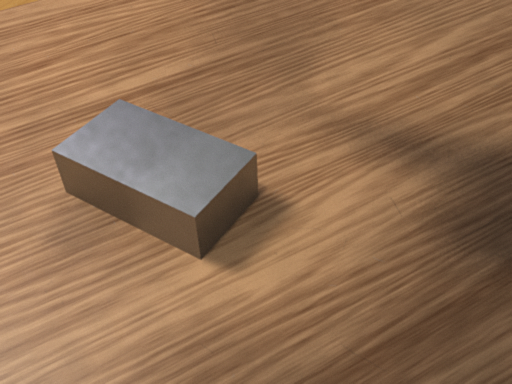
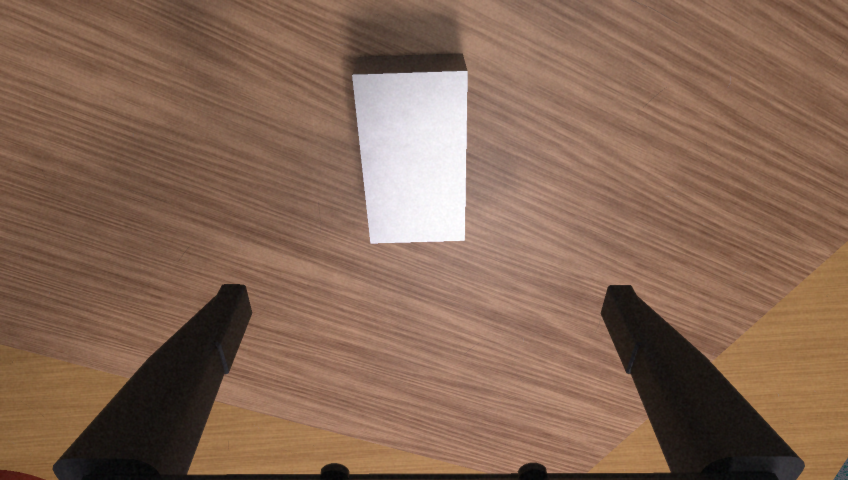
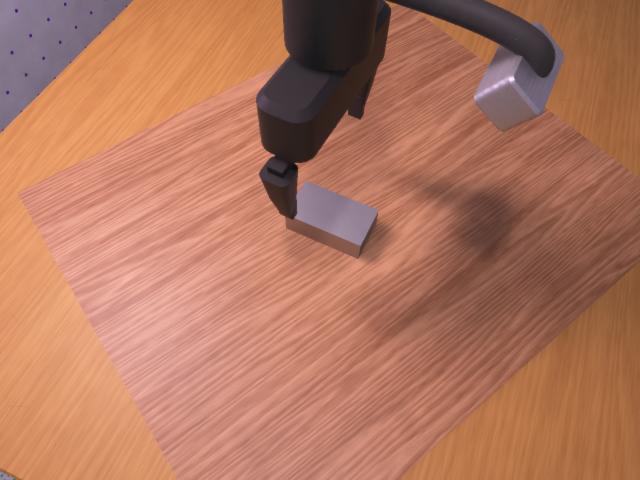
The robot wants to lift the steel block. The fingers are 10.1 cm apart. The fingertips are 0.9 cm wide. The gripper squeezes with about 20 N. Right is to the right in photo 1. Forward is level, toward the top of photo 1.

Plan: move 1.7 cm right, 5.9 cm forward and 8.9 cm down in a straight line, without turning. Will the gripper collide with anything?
Yes.
